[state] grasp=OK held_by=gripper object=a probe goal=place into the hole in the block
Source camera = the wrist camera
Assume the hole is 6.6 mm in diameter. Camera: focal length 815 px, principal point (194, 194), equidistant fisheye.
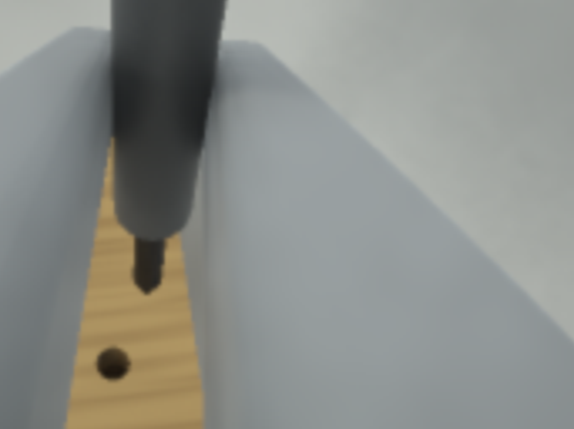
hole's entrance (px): (113, 364)
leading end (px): (146, 293)
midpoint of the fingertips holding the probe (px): (162, 84)
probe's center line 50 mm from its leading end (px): (156, 150)
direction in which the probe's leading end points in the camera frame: [-0.08, 0.47, 0.88]
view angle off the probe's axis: 21.4°
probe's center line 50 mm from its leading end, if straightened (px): (155, 200)
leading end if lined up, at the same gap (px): (111, 354)
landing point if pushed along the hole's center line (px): (145, 307)
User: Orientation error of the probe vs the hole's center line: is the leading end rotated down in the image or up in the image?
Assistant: down
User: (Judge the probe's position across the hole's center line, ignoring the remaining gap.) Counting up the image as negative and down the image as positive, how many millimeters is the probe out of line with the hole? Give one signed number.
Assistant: -11 mm
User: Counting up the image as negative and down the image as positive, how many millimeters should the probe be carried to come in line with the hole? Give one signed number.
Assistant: +11 mm
